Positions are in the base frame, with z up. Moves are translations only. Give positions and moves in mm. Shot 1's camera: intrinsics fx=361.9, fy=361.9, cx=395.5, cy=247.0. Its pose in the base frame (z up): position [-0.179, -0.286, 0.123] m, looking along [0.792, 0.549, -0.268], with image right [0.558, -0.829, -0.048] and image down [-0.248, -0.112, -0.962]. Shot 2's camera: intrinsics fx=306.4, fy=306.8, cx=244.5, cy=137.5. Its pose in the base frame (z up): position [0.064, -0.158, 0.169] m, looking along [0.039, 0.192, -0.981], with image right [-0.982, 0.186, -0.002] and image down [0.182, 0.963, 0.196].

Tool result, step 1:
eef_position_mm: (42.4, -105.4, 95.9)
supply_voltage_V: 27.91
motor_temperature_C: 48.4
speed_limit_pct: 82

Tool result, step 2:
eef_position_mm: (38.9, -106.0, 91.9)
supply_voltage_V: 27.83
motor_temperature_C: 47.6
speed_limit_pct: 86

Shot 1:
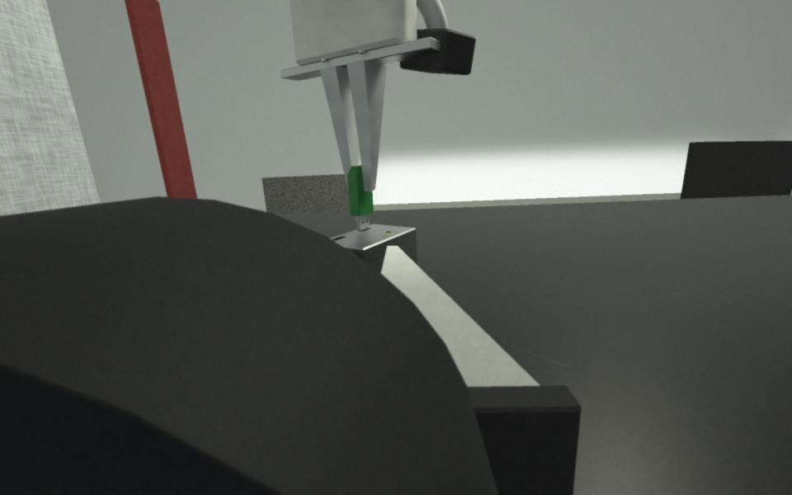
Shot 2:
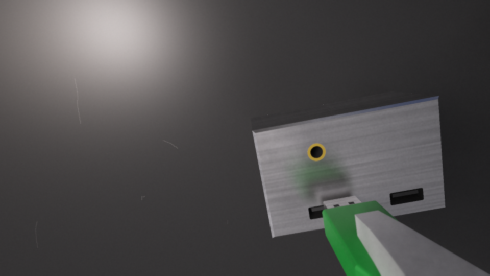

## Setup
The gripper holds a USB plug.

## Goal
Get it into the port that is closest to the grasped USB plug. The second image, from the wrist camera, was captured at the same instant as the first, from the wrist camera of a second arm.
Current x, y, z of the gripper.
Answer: (38.9, -106.0, 91.9)
